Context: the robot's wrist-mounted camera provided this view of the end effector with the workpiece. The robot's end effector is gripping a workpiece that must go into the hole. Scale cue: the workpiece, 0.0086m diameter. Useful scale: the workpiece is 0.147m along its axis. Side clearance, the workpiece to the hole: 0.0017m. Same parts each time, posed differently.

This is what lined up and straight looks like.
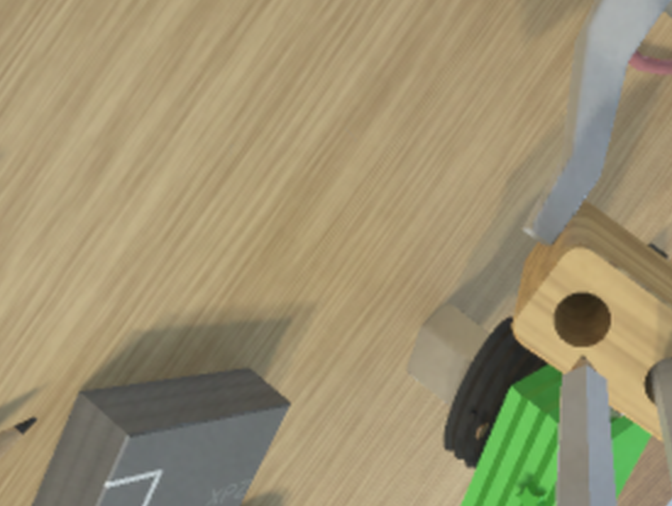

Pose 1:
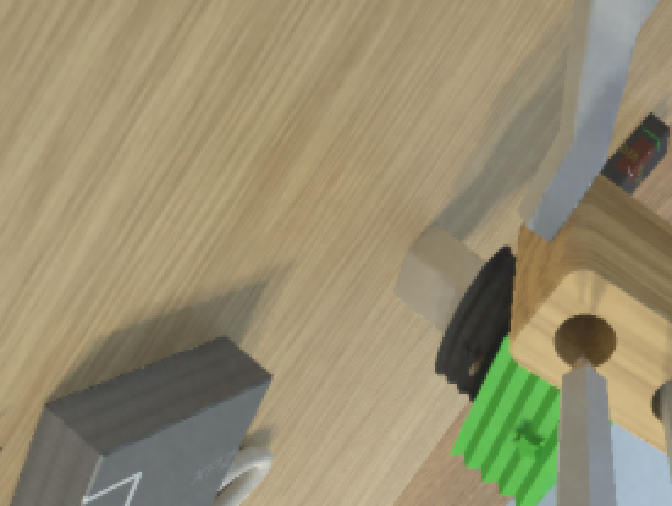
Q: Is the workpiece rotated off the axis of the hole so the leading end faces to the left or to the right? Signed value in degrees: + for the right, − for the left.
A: 0.2
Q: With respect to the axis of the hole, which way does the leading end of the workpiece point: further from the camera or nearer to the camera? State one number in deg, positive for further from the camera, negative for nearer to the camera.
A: 12.6
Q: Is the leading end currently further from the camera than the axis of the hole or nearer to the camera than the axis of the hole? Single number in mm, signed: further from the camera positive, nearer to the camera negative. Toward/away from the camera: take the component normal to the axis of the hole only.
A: -0.3
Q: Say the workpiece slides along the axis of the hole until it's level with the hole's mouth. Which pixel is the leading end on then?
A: x=582, y=340

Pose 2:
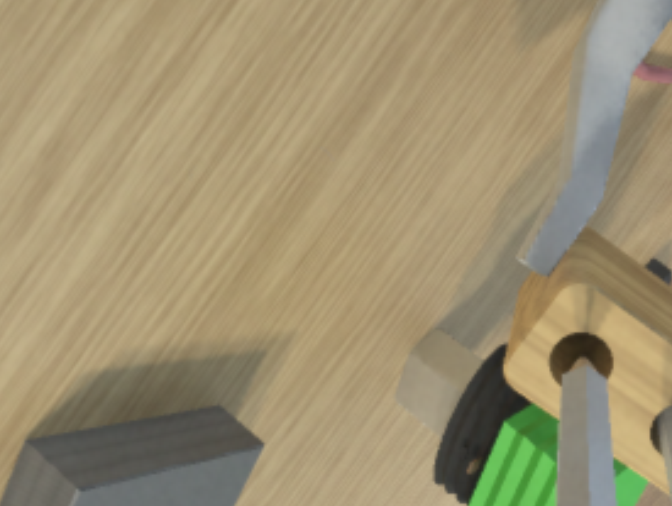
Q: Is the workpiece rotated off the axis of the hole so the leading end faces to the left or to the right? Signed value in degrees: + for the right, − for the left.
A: 0.0
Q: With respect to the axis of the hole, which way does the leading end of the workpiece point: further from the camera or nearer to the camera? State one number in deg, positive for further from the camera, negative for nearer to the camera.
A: 0.0
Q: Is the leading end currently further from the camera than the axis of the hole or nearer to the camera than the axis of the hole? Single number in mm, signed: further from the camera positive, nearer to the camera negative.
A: -1.3
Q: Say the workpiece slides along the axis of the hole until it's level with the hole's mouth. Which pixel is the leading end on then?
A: x=582, y=356

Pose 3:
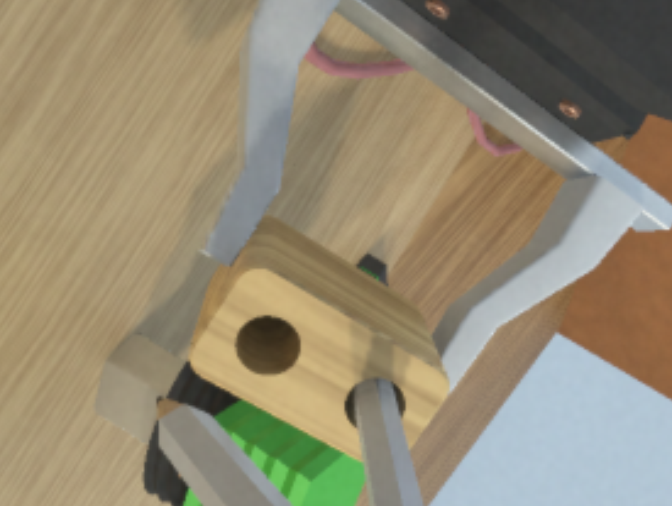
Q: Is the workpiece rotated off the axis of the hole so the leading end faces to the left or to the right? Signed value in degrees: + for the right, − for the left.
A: -17.8
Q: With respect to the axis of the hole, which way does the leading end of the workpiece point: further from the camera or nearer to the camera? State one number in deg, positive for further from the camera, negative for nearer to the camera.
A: 5.8
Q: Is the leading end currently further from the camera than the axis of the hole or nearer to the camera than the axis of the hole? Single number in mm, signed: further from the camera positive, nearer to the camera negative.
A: 5.2
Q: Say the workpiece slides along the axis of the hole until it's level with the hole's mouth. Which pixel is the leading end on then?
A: x=174, y=354

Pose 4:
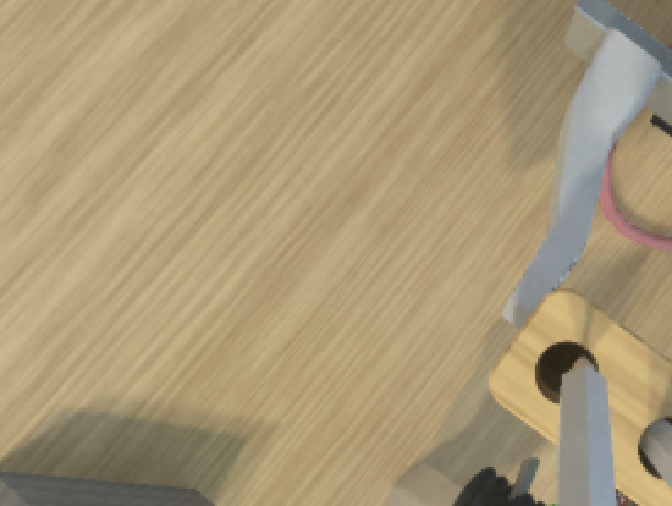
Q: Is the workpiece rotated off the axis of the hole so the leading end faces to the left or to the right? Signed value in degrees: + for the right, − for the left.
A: 0.8
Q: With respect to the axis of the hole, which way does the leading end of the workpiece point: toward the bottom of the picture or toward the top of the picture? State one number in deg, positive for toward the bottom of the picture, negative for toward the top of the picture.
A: -17.4
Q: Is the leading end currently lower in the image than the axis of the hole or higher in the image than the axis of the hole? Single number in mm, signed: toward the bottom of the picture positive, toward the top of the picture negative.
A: -3.0
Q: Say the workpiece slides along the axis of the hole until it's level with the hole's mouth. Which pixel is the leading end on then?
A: x=582, y=357

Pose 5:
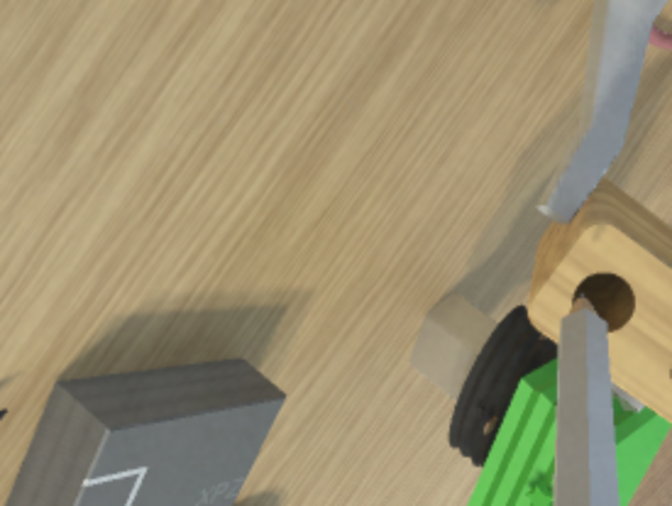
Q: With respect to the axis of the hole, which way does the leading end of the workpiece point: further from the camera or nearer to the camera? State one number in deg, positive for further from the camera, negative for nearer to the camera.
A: -5.8
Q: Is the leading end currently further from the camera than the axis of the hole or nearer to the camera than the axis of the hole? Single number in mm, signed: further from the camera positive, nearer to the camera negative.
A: -3.9
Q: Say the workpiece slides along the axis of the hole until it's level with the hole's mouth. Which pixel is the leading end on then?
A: x=581, y=284

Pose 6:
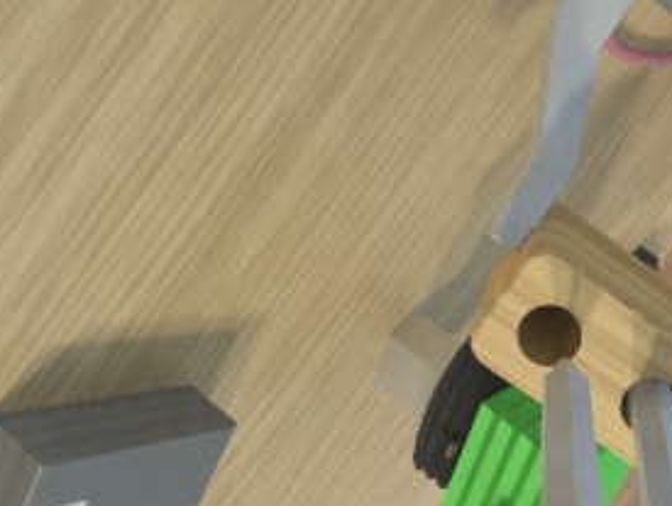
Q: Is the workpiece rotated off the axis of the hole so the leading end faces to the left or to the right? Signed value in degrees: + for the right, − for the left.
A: -1.6
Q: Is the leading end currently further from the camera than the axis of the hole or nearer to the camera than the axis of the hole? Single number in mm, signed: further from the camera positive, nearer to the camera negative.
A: 3.7
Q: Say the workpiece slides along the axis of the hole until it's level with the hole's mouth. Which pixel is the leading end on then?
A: x=563, y=356

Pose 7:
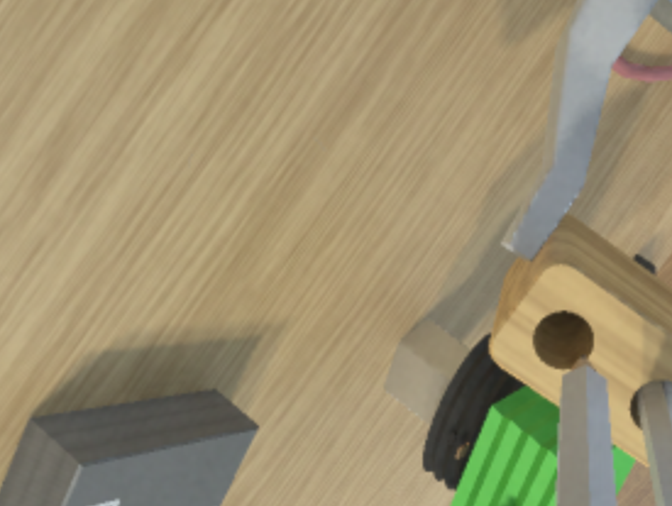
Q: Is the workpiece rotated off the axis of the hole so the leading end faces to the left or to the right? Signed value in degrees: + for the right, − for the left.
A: 0.6
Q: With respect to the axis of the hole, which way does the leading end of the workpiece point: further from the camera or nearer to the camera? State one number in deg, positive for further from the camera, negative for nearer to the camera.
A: -0.4
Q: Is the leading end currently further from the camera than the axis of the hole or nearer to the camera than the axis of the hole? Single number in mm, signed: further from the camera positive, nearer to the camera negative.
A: -0.2
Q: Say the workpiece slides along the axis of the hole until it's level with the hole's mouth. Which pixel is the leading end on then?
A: x=581, y=339
